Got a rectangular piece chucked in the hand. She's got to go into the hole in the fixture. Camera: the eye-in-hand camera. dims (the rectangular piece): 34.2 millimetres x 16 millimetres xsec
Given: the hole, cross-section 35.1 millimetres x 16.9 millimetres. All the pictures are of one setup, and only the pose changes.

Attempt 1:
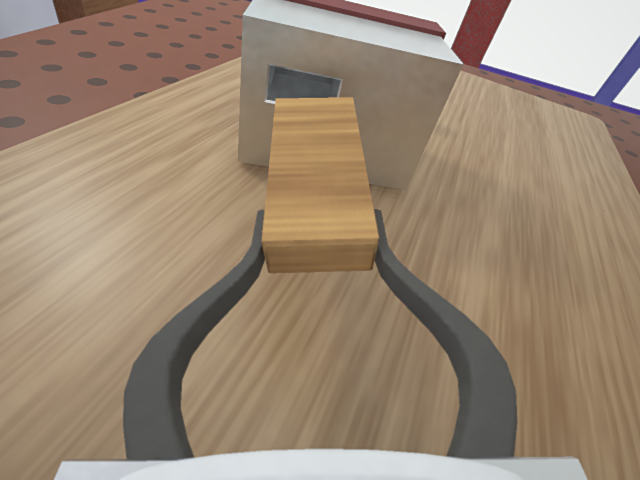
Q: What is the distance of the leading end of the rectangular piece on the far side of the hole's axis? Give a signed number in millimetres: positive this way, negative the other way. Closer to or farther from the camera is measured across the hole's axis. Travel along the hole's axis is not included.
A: 0.9
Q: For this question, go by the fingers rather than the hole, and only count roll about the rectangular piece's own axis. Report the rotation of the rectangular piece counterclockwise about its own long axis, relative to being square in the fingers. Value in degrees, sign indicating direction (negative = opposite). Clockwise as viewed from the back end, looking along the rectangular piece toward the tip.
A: 0
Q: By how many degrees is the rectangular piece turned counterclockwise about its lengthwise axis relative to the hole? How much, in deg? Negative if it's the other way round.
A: 11
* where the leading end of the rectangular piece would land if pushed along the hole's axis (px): (315, 94)

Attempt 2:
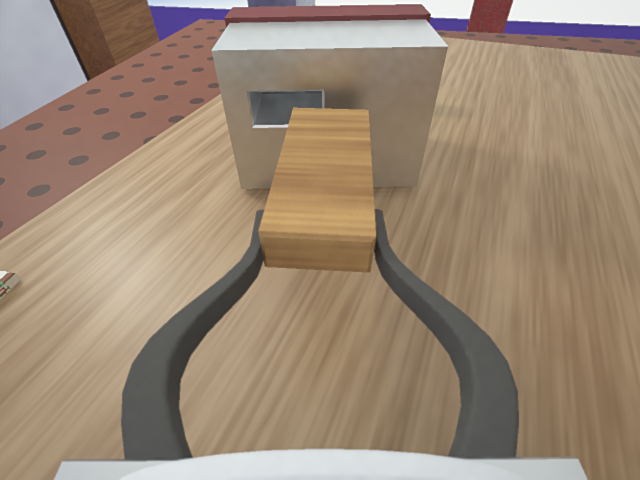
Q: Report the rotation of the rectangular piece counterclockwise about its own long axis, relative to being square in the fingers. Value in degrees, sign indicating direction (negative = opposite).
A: 0
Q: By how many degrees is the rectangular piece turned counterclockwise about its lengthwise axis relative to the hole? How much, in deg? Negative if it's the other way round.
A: -1
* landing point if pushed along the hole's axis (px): (329, 112)
